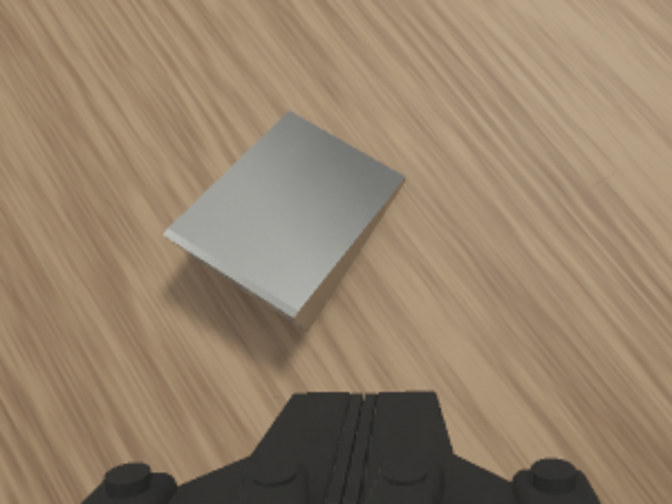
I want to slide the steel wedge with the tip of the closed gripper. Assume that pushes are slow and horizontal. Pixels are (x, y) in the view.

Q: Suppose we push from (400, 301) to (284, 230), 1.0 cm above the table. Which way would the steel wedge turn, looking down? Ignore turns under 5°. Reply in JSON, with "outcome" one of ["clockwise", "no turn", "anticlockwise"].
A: {"outcome": "no turn"}
